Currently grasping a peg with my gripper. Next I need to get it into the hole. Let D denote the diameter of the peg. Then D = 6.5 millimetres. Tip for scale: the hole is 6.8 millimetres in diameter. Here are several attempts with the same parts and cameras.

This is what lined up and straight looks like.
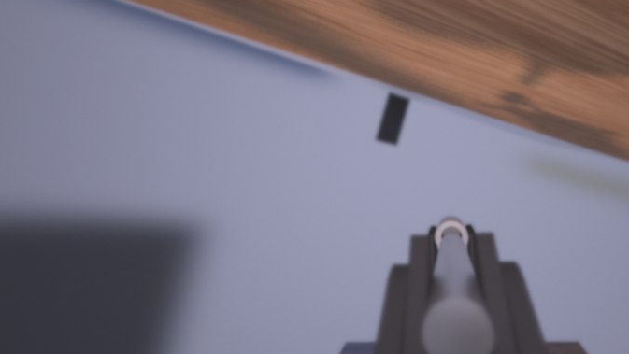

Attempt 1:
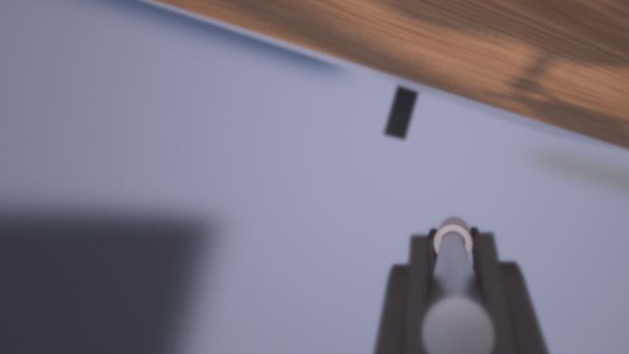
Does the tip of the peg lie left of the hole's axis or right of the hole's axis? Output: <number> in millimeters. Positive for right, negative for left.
-0.1

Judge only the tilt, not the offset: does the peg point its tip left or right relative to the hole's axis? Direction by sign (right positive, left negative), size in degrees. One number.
-1

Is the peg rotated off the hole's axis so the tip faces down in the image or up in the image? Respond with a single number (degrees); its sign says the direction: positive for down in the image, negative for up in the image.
1

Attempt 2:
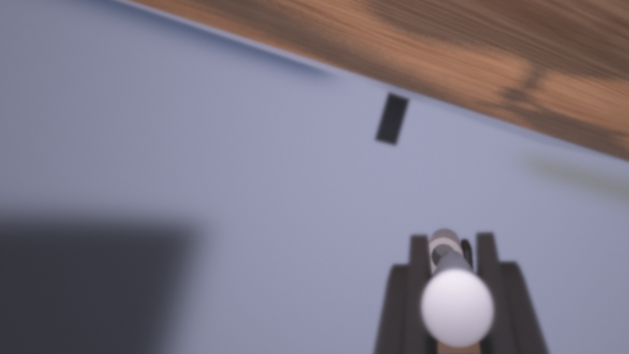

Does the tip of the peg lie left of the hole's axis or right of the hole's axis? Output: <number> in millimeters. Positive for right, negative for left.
2.3

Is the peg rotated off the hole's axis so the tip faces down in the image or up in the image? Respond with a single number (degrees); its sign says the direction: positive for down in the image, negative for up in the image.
6

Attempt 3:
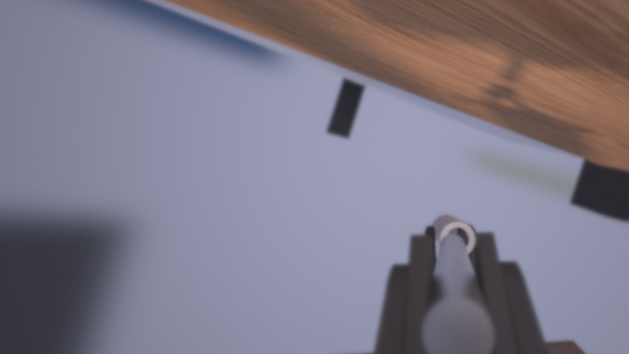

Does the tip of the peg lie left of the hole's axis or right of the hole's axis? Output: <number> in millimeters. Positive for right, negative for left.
-3.8

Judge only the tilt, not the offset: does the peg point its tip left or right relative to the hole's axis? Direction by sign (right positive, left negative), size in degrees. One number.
8

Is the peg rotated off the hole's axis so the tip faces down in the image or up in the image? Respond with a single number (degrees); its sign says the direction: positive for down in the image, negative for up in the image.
1

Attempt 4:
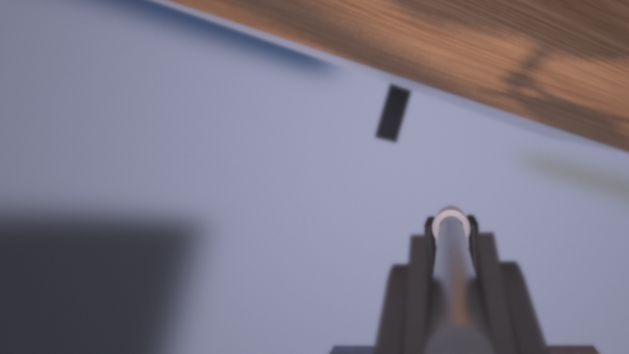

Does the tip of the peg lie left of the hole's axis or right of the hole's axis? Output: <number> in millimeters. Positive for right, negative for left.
0.0

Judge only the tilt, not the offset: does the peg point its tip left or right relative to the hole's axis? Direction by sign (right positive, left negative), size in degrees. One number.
0

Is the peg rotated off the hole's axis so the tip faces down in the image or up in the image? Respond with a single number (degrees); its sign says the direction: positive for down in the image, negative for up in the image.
-6

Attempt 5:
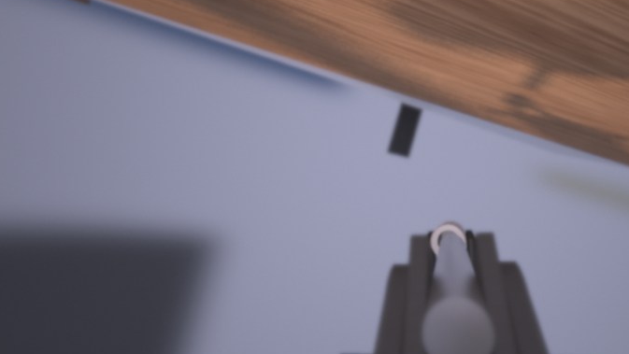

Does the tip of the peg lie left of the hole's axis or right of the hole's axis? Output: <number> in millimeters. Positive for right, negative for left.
1.7

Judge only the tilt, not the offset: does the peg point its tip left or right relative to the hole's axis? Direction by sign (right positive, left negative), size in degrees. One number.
-2

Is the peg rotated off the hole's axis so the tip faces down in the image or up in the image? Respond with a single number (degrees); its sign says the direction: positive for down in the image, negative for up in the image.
-2
